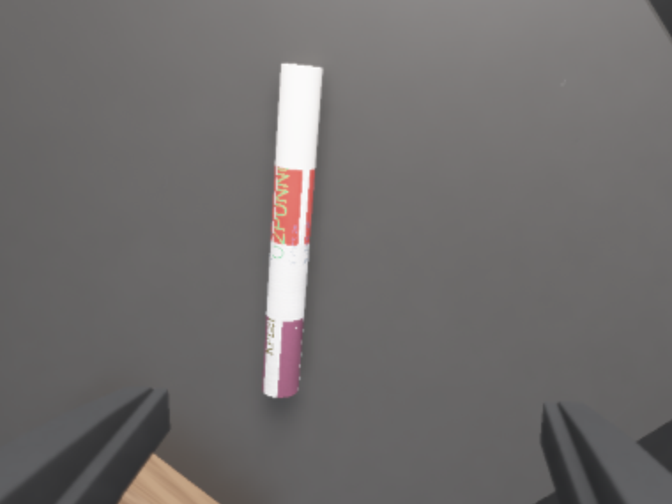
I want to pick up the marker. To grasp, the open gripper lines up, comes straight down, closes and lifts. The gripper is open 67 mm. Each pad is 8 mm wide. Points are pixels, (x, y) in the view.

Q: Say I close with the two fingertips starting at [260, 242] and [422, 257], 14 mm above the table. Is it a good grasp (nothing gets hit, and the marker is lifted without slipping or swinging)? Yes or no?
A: No
